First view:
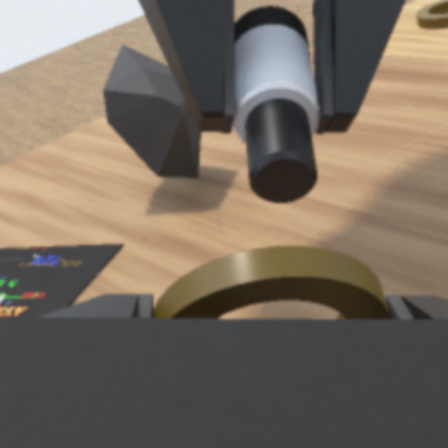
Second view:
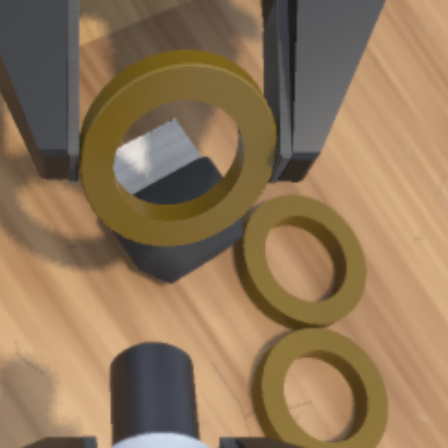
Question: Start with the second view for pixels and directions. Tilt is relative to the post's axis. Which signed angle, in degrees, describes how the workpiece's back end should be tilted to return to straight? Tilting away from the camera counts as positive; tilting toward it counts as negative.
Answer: -7°
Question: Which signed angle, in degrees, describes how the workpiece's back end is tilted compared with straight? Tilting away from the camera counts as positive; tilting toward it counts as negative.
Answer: +7°
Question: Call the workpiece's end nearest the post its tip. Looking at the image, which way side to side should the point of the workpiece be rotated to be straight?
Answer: Left
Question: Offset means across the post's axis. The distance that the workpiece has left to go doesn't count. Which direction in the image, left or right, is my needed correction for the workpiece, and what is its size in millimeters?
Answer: Left, 6 mm
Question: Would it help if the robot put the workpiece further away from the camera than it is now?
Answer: Yes
